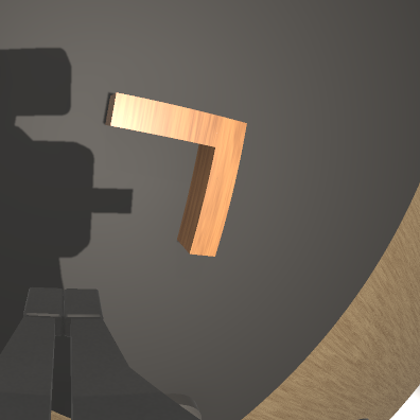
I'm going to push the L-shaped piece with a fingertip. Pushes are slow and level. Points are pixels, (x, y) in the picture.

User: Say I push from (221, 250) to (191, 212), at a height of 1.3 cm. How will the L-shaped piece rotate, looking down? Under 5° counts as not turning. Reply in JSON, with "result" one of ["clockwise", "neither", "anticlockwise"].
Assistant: {"result": "clockwise"}
